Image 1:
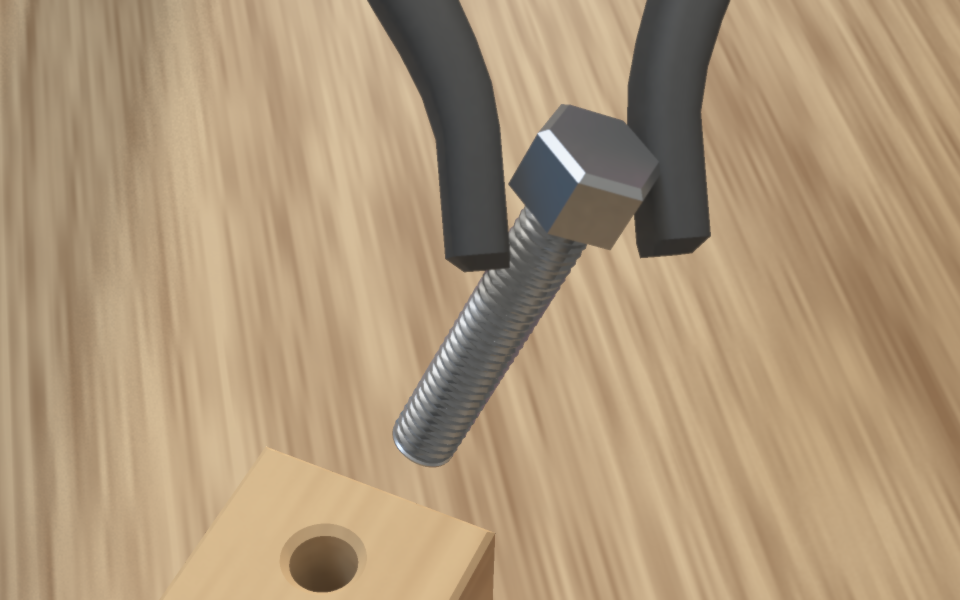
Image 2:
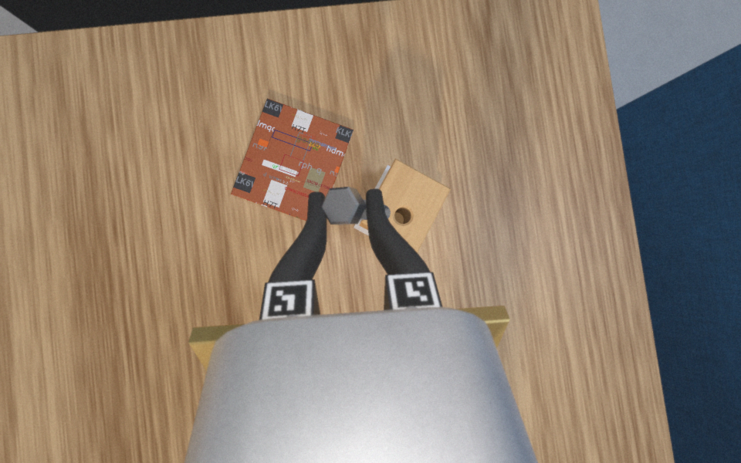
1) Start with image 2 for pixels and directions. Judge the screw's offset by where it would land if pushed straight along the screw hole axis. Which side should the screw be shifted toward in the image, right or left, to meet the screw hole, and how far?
Right, 16 mm
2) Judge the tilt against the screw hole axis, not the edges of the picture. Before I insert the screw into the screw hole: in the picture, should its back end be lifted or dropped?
Lifted
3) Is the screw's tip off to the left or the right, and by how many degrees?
The right, 23°
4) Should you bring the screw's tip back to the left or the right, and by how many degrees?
The left, 23°
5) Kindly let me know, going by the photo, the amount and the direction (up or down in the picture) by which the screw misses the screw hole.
Down, 1 mm
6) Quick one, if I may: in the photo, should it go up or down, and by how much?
Up, 1 mm
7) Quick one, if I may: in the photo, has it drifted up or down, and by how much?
Down, 1 mm
